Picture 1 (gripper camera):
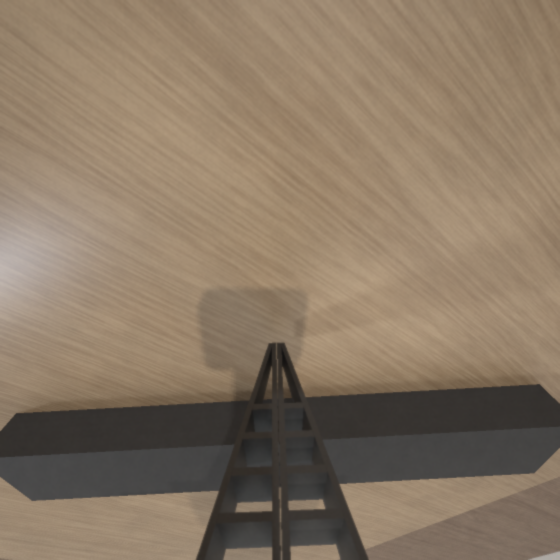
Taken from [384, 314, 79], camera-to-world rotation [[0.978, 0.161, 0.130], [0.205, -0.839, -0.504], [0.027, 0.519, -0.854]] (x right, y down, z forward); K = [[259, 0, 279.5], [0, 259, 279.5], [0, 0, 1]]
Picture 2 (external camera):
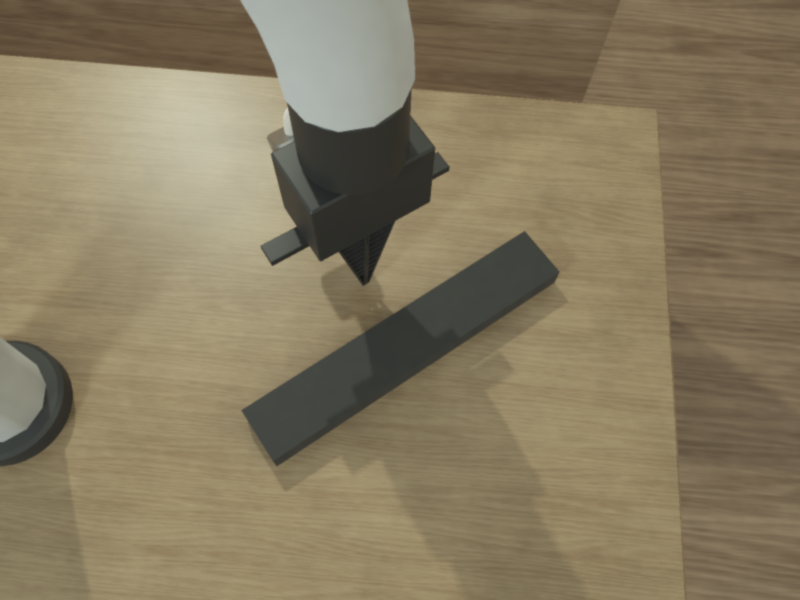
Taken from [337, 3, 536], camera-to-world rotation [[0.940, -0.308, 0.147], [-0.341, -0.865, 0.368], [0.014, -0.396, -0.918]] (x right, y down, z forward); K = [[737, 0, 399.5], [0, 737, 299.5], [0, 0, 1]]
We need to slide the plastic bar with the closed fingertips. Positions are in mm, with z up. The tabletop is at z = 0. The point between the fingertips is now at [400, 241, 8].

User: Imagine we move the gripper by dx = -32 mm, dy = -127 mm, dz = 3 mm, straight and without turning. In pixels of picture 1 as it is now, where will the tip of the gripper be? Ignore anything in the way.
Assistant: [182, 496]

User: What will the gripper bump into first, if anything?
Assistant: The plastic bar
